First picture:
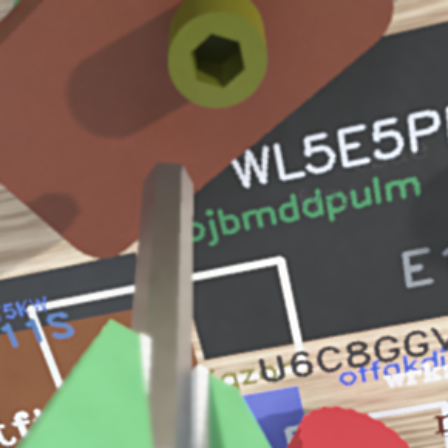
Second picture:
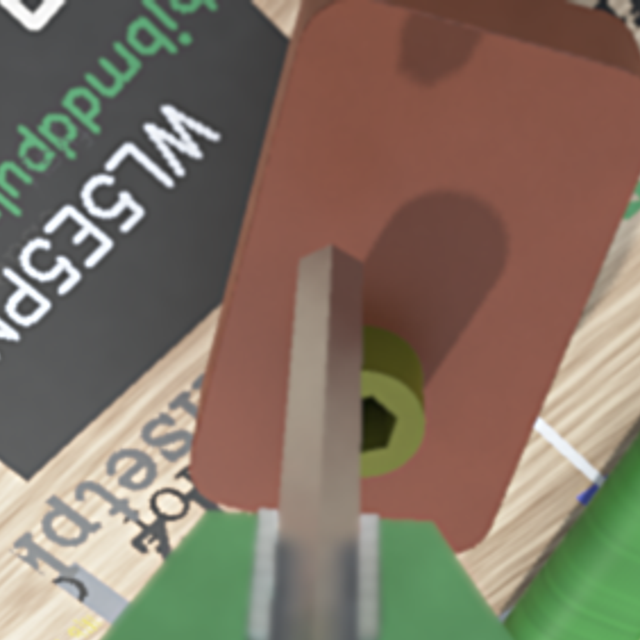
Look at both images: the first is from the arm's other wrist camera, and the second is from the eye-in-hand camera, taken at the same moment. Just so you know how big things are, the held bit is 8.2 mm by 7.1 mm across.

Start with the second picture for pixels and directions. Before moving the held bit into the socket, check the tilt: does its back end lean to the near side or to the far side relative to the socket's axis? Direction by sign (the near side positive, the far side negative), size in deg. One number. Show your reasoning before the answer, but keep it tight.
Leading end at (330, 275)
50 mm back along its center line: (317, 545)
If it were straight, that would be at (317, 545)
The difference has a component of 0.0 px to the far side
At about 8.97 px/mm, that's 0.0 / 8.97 = 0.0 mm
Its back end leans asin(0.0 / 50) = 0° that way
Final answer: 0
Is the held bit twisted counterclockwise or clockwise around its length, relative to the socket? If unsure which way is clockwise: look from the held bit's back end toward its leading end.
Counterclockwise
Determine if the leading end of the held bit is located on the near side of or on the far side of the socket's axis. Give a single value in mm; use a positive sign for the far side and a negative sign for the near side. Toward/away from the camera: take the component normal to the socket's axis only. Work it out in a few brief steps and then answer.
The second picture: leading end at (330, 275), socket at (362, 425)
The first picture: leading end at (168, 181), socket at (217, 61)
Let g be the gap along the axis, d the offset away from the second picture's camera, and s the offset to the right in the second picture
s ≈ -4.2 mm
In the second picture it looks -16.9 mm out along the axis: 0.55 g + 0.84 d + 0.02 s = -16.9
In the first picture it looks 18.6 mm out along the axis: 0.37 g - 0.75 d - 0.55 s = 18.6
Solving: g = 1.5 mm, d = -21.0 mm
Final answer: -21.0
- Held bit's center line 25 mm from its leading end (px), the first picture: (164, 261)
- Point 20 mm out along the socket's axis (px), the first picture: (219, 116)
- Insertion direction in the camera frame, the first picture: [0.04, -0.62, 0.79]
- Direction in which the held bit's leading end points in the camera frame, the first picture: [0.04, -0.62, 0.79]
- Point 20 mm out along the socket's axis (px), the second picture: (360, 524)
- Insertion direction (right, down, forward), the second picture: [0.04, -0.62, 0.79]
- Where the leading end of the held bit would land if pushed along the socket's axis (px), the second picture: (330, 269)
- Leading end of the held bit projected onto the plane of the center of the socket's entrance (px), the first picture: (168, 177)
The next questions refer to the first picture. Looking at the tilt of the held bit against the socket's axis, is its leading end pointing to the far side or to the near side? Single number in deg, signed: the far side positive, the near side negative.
0
